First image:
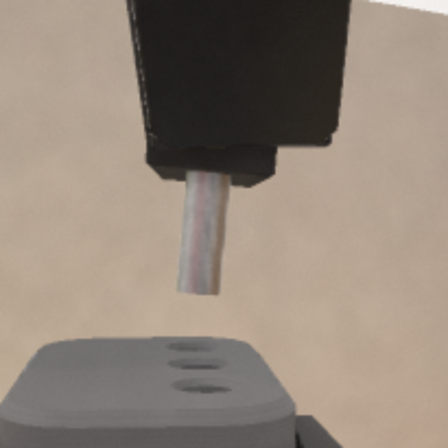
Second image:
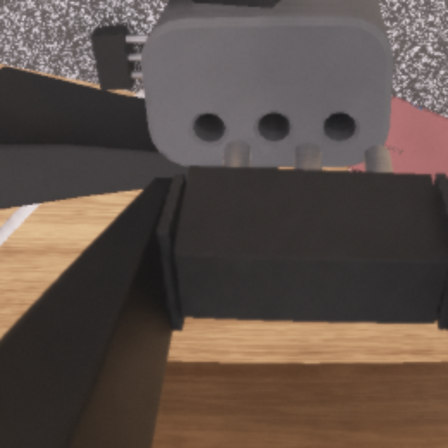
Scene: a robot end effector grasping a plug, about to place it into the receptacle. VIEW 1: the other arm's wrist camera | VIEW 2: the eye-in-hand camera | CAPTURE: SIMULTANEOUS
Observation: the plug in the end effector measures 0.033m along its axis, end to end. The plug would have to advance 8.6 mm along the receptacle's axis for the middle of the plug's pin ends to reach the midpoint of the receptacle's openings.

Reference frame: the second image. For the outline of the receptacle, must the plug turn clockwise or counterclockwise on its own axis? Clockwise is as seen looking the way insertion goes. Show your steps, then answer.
Across its leading end, its midline runs from (225, 150) to (389, 156)
Matched to the receptacle, that would run from (225, 154) to (389, 152)
So it's rolled about 3° clockwise
=> counterclockwise
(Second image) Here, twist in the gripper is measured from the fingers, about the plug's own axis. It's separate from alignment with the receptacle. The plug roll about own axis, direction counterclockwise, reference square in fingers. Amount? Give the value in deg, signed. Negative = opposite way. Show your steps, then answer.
Across its leading end, its midline runs from (225, 150) to (389, 156)
Square in the fingers, that would run from (225, 154) to (389, 152)
So it's rolled about 3° clockwise
=> -3
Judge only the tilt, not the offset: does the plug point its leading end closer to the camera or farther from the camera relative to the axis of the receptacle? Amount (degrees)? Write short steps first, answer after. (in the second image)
Leading end at (307, 153)
30 mm back along its center line: (311, 279)
If it were straight, that would be at (307, 263)
The difference has a component of 16.5 px farther from the camera
At about 5.6 px/mm, that's 16.5 / 5.6 = 2.9 mm
Its back end leans asin(2.9 / 30) = 6° that way, so its leading end points closer to the camera
=> closer, 6 degrees
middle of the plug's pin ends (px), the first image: (197, 284)
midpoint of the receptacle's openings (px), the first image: (199, 363)
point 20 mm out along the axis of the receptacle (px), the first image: (198, 190)
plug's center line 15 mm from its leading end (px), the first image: (209, 161)
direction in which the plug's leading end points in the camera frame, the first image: [-0.09, 0.97, 0.24]
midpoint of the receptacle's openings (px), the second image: (274, 129)
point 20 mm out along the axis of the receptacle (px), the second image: (268, 188)
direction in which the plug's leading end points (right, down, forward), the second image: [-0.02, -0.64, 0.77]
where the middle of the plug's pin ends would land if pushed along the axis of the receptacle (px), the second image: (307, 130)
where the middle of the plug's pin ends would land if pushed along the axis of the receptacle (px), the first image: (197, 354)
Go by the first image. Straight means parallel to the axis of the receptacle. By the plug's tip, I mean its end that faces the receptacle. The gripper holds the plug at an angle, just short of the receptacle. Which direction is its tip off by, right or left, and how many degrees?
Left, 6 degrees
